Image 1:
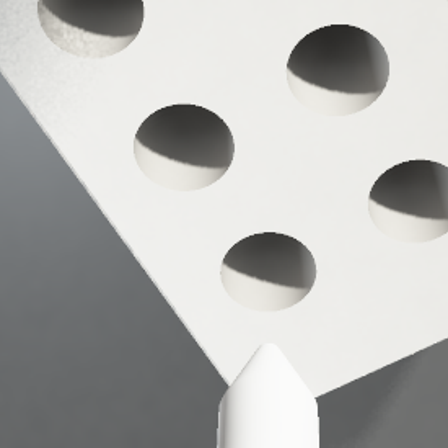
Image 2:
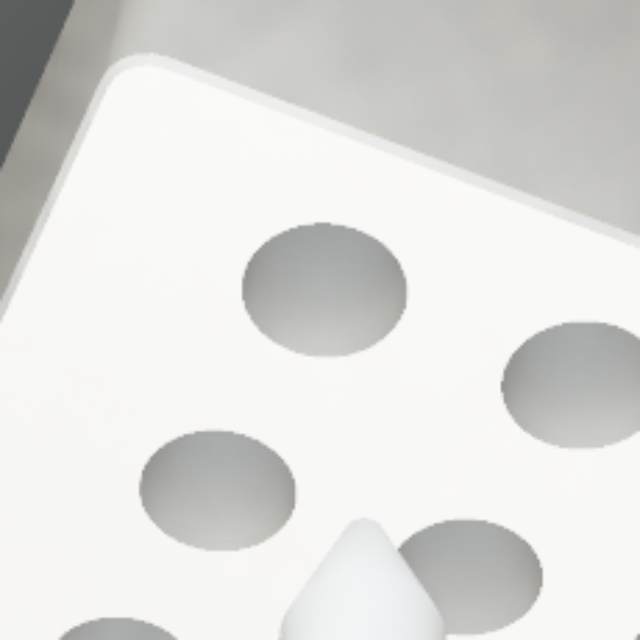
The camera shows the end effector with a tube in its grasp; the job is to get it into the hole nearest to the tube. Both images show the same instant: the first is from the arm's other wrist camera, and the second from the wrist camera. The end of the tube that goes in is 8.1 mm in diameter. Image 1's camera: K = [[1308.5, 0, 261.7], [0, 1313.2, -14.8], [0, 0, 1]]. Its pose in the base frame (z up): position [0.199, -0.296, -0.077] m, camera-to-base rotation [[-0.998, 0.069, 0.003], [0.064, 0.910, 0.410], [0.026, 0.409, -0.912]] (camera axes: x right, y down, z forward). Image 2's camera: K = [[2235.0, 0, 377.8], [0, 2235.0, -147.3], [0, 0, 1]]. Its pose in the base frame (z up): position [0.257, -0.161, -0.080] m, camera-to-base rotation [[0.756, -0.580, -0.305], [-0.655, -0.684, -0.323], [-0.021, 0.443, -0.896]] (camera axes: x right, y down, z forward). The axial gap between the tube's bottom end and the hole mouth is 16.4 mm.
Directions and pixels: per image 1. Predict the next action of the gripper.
Move the tube 4 mm further from the camera. Then slide it straight in.
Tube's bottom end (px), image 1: (268, 352)
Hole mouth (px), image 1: (268, 272)
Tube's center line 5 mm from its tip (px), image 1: (268, 393)
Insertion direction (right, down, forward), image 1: [-0.03, -0.41, 0.91]
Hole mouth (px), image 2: (324, 291)
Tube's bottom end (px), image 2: (364, 533)
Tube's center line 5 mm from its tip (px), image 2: (363, 604)
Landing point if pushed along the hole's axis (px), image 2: (371, 330)
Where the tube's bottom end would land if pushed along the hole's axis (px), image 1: (263, 240)
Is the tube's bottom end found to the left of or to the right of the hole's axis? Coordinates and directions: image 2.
Right
